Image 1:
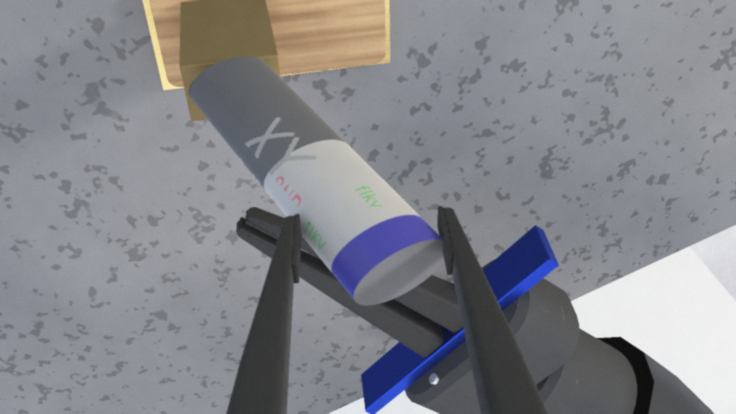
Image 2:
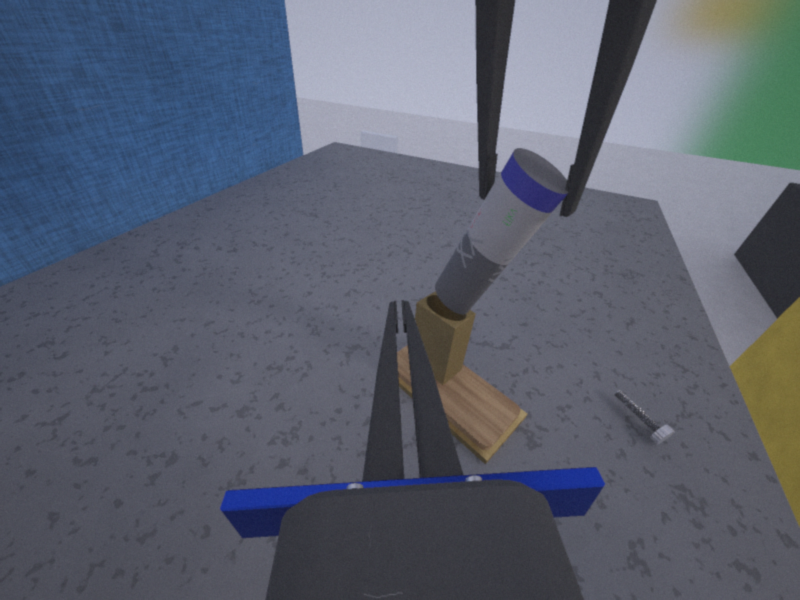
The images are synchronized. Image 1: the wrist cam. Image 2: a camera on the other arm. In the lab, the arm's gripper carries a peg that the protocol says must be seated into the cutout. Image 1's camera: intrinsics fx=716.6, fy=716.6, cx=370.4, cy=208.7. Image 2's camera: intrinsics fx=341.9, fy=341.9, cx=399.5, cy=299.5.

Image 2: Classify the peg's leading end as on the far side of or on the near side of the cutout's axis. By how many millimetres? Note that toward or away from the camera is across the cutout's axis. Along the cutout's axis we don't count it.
Far side, 5.3 mm

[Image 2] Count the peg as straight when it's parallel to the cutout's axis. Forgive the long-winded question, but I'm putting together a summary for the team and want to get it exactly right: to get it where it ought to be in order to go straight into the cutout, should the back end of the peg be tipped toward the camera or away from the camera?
Away

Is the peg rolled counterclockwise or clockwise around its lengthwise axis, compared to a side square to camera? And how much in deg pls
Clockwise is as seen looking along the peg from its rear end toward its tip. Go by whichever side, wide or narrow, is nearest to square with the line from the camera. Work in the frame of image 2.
Clockwise, 16 degrees

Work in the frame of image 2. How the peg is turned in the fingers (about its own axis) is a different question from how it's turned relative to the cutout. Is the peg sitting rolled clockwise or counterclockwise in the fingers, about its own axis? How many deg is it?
Clockwise, 2 degrees

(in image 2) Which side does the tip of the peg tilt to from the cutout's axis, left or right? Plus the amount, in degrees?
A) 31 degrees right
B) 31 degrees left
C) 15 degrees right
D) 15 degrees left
D

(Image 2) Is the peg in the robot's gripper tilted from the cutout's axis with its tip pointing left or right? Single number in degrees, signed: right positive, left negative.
-15

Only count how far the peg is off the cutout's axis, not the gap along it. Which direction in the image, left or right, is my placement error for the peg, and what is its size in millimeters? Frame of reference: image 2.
Right, 2.7 mm

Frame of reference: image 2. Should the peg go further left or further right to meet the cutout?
left
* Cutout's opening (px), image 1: (233, 89)
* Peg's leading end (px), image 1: (230, 81)
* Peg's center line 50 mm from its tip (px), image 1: (300, 159)
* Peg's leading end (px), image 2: (451, 296)
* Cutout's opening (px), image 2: (445, 307)
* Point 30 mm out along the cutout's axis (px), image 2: (452, 270)
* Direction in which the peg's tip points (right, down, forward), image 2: [-0.23, 0.50, 0.83]
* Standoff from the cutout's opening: 5.6 mm
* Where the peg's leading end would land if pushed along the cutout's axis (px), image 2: (450, 303)
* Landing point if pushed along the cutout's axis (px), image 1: (229, 74)

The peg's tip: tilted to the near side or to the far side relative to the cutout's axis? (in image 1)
Near side

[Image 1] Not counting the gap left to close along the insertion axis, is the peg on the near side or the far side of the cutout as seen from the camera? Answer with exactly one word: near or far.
near

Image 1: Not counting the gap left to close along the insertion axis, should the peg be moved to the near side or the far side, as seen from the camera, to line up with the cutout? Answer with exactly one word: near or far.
far
